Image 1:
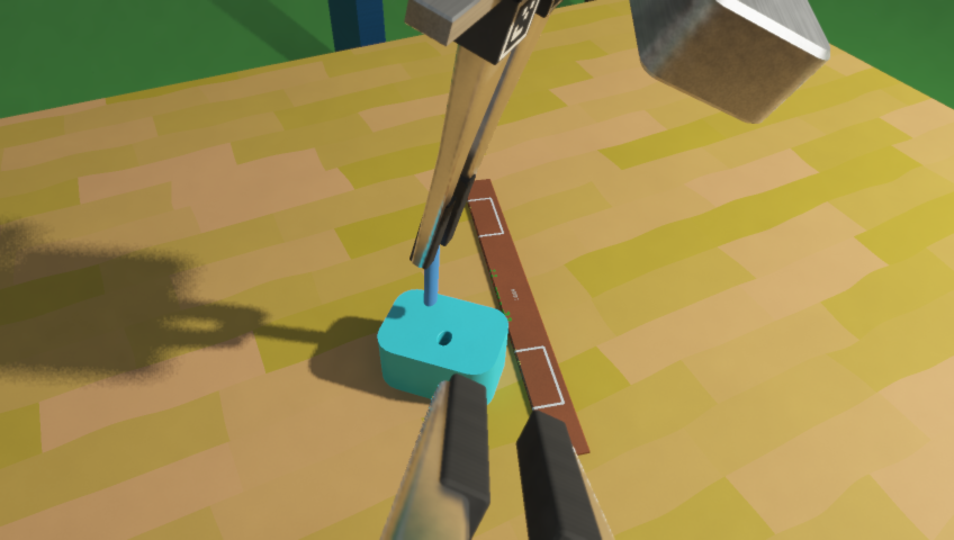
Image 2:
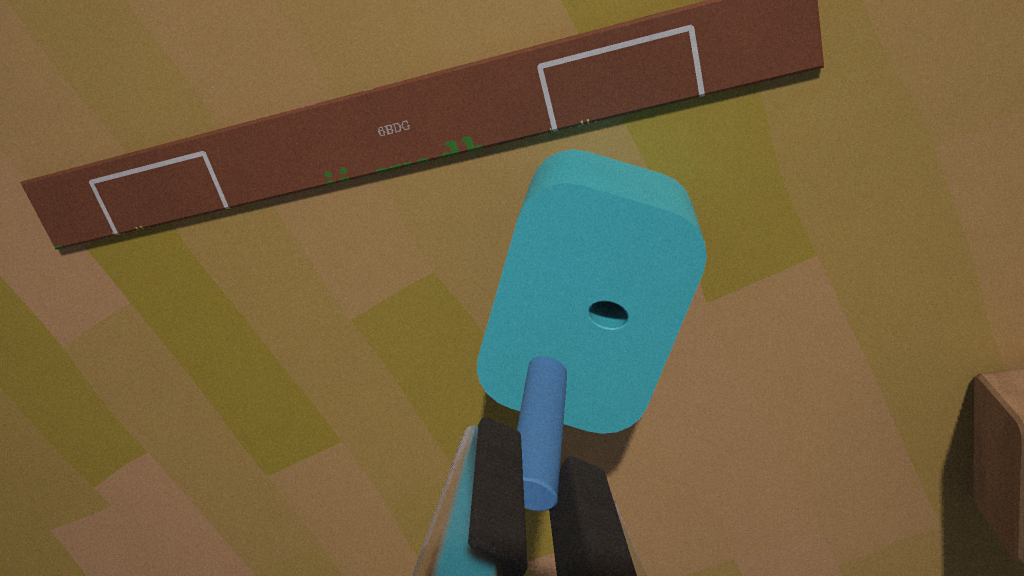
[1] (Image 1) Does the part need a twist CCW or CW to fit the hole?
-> It needs a 4.4° twist CCW.
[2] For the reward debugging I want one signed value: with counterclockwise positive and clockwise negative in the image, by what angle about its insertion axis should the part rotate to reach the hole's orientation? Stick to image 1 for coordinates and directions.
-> 4.4°
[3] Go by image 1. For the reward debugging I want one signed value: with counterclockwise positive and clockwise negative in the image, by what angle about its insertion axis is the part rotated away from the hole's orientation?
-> -4.4°
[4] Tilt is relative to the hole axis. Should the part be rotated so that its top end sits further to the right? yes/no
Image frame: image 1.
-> no
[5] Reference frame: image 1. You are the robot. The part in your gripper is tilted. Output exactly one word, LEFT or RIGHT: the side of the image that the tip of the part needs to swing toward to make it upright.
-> RIGHT
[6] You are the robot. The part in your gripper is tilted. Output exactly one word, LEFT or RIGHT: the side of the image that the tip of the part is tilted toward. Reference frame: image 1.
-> LEFT
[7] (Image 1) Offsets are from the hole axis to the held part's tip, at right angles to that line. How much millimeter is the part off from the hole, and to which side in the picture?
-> 5.3 mm to the left
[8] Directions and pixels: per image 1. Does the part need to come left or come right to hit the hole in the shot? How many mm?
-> Right, 5.3 mm
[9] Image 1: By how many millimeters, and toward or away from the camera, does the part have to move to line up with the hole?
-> 11.4 mm toward the camera.
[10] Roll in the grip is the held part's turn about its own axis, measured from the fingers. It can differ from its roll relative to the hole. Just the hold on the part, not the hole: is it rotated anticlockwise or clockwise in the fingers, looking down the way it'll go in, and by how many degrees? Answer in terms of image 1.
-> Anticlockwise, 5.6°
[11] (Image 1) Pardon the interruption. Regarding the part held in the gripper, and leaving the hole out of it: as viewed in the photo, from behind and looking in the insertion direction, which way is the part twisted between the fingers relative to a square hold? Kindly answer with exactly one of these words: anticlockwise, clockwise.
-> anticlockwise
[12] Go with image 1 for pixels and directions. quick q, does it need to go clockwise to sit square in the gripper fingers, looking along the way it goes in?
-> yes
